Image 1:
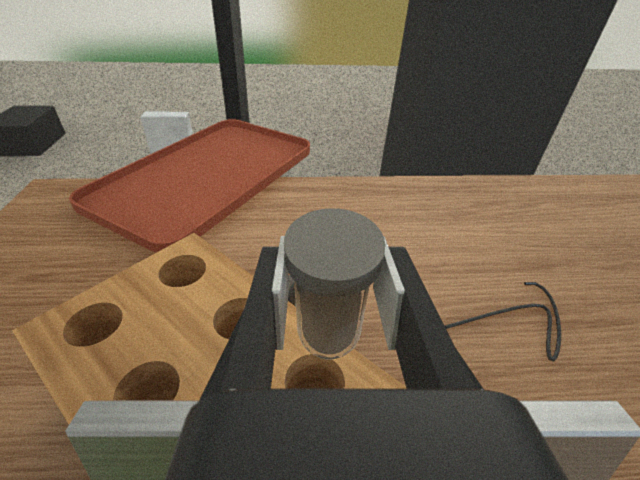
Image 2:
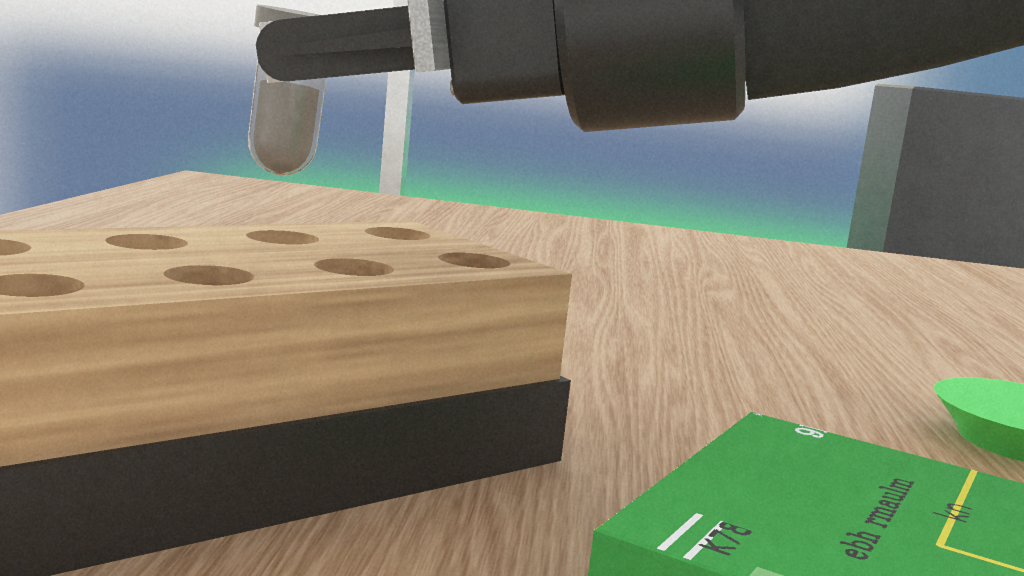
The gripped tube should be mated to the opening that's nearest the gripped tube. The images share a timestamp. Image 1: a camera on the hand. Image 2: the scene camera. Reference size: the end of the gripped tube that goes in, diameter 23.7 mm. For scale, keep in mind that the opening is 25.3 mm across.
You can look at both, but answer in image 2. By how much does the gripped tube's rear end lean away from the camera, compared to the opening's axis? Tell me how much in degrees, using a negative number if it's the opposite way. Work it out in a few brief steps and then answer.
If it were straight, the gripped tube would be seen about 83° from end-on
It's seen about 79° from end-on
Its rear end leans 83 - 79 = 4° toward the camera, so its tip points away from the camera
=> -4

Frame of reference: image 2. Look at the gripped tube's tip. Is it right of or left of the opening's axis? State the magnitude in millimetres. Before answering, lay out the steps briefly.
Tip at [278, 173], opening at [282, 237]
Gap along the axis ≈ 21.4 mm
Pushed straight in, it lands at [275, 233]
Its miss has a component of 7.6 px left
Scale that way ≈ 2.9 px/mm
Offset = 7.6 / 2.9 = 2.6 mm
=> left, 2.6 mm

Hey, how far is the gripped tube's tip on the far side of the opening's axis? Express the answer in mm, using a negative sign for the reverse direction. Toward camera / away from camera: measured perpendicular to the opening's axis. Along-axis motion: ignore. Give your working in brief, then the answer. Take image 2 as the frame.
Image 2: tip at [278, 173], opening at [282, 237]
Image 1: tip at [328, 341], opening at [314, 380]
Let g be the gap along the axis, d the offset away from image 2's camera, and s the offset to the right in image 2
s ≈ -2.6 mm
In image 2 it looks 22.1 mm out along the axis: 0.98 g + 0.19 d = 22.1
In image 1 it looks 4.2 mm across the axis (right is positive): 0.91 d + 0.42 s = 4.2
Solving: g = 21.4 mm, d = 5.8 mm
=> 5.8

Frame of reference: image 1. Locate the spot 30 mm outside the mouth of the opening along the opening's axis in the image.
[317, 338]

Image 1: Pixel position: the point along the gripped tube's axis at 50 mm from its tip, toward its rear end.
[333, 254]

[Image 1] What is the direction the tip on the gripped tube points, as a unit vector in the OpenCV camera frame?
[0.00, 0.71, 0.70]

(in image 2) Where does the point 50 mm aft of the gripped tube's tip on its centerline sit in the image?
[297, 29]

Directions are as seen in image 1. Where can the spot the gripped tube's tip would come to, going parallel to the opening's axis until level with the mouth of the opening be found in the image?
[325, 370]
